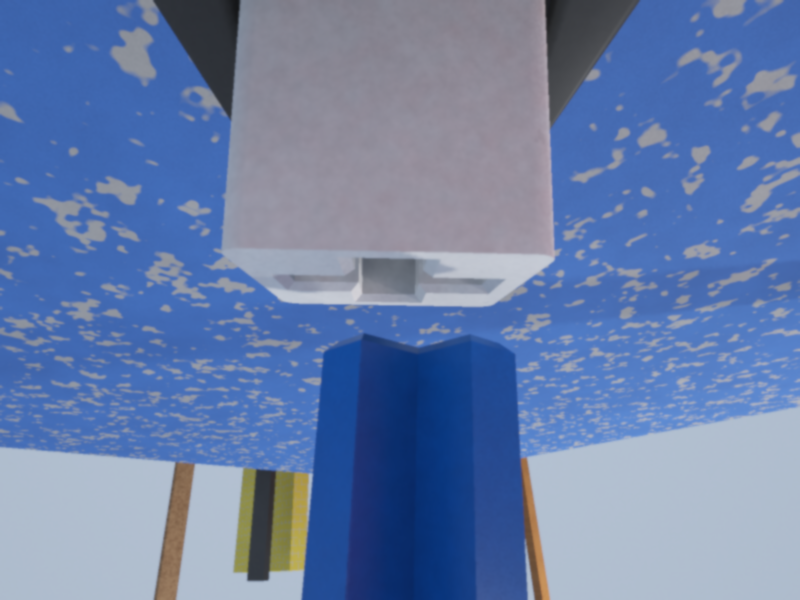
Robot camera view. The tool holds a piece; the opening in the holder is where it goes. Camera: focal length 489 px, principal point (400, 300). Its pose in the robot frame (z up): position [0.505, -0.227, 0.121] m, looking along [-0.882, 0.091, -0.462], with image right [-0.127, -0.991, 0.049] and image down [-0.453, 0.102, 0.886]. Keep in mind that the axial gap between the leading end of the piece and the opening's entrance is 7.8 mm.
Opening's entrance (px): (388, 285)
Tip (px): (419, 354)
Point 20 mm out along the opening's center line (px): (385, 464)
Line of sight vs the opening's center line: 79°
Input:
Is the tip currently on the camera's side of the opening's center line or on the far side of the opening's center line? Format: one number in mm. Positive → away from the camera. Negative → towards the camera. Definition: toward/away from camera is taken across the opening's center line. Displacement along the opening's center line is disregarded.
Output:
4.5
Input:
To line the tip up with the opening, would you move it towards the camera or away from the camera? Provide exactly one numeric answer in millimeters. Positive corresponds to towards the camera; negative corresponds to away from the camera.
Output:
4.5
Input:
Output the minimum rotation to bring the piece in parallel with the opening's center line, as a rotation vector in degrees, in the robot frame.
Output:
[0, -11, 1]
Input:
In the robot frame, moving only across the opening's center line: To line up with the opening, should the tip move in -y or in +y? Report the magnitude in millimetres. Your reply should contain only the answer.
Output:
+y, 3.4 mm
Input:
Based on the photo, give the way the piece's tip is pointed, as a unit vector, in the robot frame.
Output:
[0.11, -0.09, -0.99]
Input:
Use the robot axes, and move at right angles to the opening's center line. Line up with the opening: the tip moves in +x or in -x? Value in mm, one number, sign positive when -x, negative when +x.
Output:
-4.7
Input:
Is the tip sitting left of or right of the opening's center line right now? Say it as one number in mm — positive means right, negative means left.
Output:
3.8
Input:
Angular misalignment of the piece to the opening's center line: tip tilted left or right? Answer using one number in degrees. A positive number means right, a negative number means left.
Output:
1
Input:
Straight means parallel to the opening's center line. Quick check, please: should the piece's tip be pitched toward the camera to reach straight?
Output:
Yes
